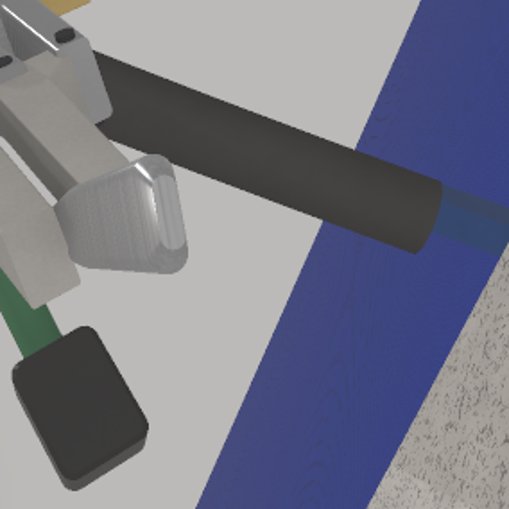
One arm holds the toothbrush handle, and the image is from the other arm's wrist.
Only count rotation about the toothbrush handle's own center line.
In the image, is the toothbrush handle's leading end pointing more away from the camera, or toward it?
Toward

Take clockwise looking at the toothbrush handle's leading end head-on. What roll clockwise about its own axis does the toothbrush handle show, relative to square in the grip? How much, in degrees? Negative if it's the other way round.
17
